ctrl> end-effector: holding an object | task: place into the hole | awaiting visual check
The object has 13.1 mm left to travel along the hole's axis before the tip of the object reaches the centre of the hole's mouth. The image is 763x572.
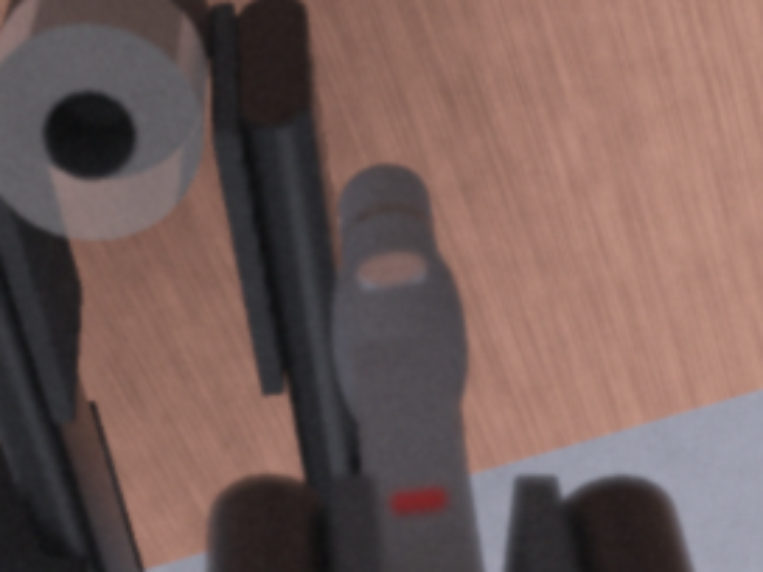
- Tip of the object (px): (383, 204)
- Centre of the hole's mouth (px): (89, 136)
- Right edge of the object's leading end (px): (429, 205)
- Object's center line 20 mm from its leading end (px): (398, 329)
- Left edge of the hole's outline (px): (45, 134)
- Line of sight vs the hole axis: 24.5°
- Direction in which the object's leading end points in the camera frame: [0.05, -0.64, 0.76]
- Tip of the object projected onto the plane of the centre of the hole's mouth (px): (377, 134)
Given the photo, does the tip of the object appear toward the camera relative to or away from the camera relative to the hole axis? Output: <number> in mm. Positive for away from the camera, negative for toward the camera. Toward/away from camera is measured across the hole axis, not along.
-1
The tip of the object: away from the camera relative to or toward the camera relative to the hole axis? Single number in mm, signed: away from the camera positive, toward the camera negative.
-1
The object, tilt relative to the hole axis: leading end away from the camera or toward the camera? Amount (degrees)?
0.0°
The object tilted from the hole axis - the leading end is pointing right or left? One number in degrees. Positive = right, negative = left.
-0.7
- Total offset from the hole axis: 25 mm
